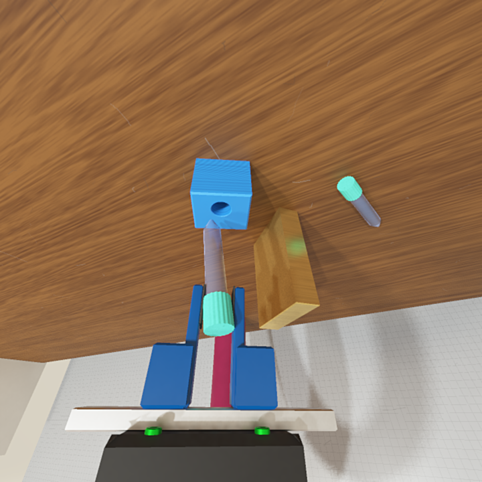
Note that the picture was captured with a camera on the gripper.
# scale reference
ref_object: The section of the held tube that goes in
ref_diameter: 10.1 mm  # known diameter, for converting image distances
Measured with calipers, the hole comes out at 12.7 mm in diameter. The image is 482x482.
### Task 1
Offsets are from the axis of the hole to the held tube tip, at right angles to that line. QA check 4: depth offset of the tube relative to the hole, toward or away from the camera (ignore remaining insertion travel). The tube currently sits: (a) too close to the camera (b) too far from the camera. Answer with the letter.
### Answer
b
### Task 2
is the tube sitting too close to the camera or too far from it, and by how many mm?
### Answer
too far from the camera, 3.3 mm
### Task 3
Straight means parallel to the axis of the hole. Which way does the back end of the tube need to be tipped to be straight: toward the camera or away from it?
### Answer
The back end needs to be tipped away from the camera.
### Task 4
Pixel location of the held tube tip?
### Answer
(211, 220)
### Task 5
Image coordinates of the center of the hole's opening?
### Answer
(221, 209)
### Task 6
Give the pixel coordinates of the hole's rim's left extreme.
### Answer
(211, 208)
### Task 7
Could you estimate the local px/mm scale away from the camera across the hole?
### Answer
1.1
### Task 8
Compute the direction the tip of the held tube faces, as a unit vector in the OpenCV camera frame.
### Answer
[-0.14, -0.71, 0.69]
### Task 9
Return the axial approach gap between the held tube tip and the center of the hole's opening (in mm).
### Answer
7.4
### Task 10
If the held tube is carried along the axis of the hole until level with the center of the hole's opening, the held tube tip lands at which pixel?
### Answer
(212, 212)
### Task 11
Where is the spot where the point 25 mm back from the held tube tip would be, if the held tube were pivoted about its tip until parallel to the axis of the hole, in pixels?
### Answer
(208, 254)
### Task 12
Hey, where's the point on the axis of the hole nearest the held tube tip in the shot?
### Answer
(220, 218)
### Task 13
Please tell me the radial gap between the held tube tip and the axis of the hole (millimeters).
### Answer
6.5
